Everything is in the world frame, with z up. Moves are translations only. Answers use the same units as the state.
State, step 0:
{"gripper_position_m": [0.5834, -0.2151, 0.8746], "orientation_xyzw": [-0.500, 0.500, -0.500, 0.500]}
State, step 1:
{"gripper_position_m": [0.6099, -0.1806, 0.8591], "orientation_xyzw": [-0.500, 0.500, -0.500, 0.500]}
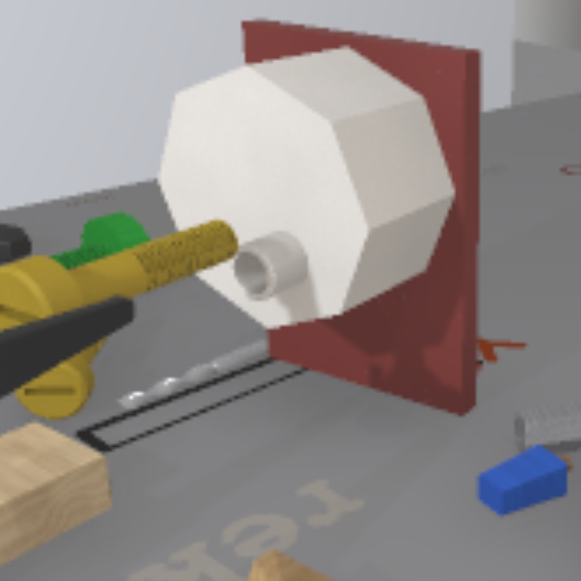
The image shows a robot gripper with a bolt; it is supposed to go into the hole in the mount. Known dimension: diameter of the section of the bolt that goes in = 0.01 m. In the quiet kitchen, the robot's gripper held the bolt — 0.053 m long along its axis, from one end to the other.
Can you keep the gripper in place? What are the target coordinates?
[0.6099, -0.1806, 0.8591]
